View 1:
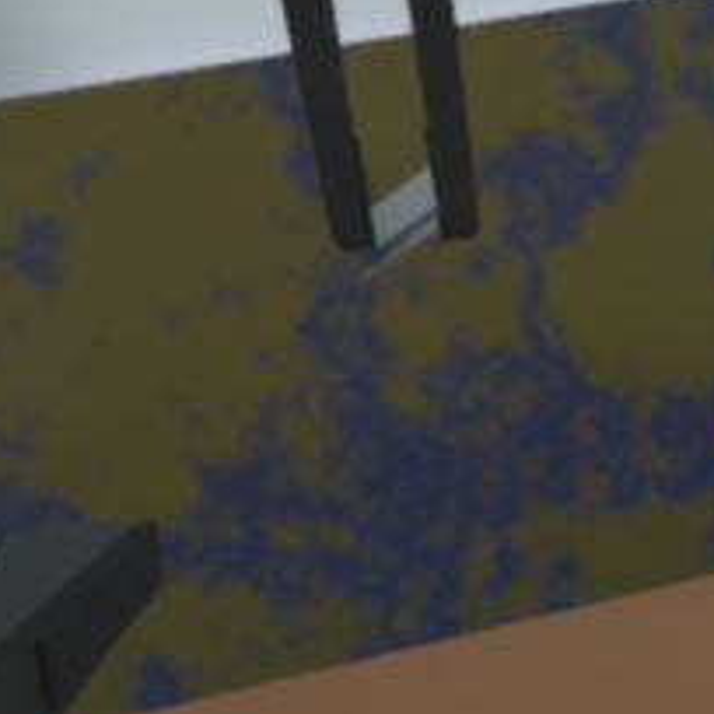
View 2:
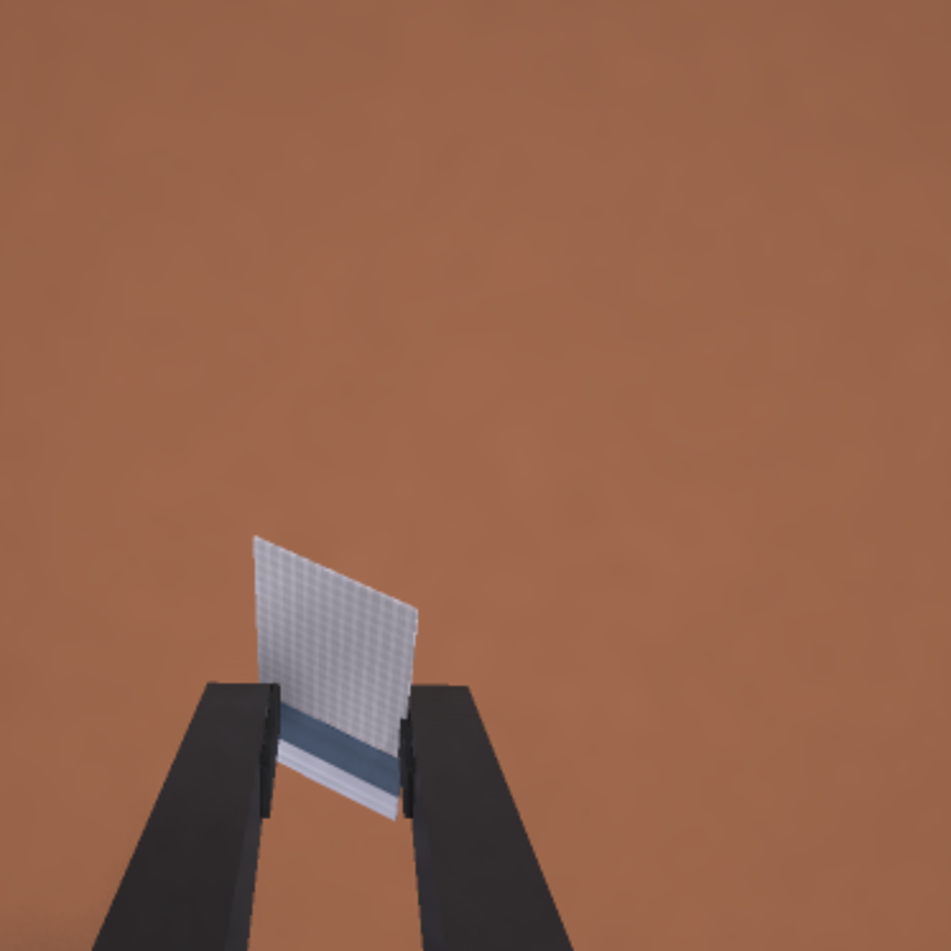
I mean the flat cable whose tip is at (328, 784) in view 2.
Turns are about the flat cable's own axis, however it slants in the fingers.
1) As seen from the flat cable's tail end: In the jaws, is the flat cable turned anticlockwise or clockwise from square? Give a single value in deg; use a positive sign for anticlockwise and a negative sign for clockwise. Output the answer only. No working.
-31

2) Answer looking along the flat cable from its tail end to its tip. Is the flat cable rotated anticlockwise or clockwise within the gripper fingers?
Clockwise

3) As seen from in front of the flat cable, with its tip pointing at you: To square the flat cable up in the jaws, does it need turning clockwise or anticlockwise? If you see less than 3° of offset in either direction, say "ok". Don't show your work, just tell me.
Clockwise

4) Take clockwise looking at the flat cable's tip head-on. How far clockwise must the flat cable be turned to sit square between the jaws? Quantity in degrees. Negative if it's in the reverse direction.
31
